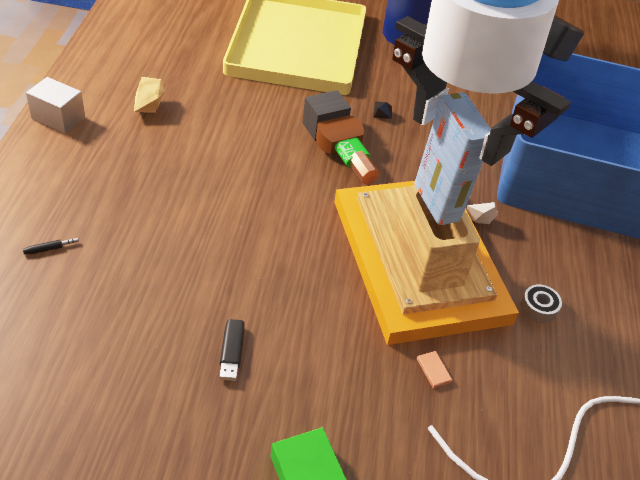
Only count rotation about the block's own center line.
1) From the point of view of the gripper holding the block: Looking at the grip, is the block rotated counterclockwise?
No

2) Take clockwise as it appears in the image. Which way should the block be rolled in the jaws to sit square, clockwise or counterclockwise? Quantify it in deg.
26° counterclockwise

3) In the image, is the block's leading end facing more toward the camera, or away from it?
Away

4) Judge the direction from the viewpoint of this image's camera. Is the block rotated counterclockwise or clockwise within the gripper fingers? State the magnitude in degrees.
26° clockwise

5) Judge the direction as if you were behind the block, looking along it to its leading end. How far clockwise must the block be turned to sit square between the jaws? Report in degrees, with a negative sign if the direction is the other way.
-26
